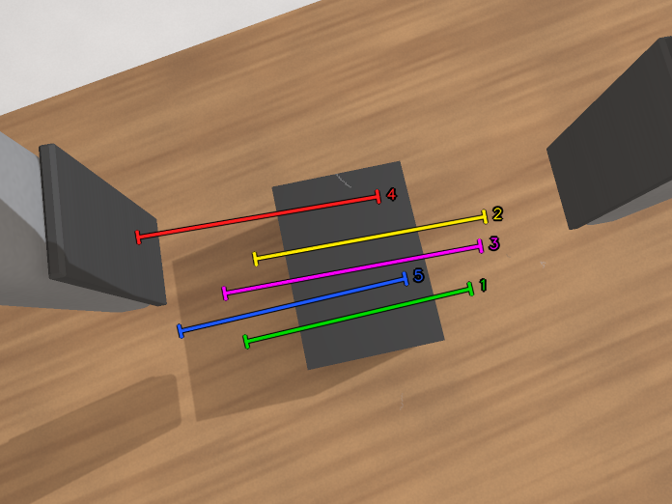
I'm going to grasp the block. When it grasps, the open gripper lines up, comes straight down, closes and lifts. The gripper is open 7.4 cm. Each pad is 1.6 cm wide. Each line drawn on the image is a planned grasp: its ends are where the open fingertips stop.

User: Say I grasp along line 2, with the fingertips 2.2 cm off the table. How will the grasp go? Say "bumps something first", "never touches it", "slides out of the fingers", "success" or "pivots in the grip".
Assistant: success
